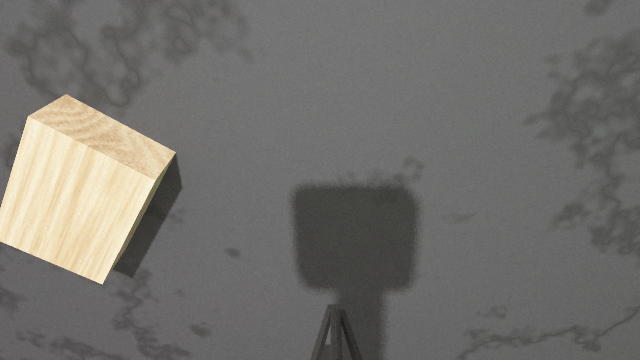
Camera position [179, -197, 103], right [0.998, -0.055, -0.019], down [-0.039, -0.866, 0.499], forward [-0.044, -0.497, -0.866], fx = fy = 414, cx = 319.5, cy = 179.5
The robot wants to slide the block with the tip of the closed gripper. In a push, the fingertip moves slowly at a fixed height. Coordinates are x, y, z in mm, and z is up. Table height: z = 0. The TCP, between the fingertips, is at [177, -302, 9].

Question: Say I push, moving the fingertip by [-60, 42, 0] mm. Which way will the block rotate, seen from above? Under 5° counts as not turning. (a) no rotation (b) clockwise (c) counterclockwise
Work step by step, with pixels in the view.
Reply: The push goes from [335, 314] to [113, 213].
In the view, it goes mostly left.
The center of mass is at [85, 194]. Projected to the push's height, it's at [82, 197].
The push's line passes through the center of mass.
Pushing left, through the center of mass, slides it with almost no turn.
Answer: a
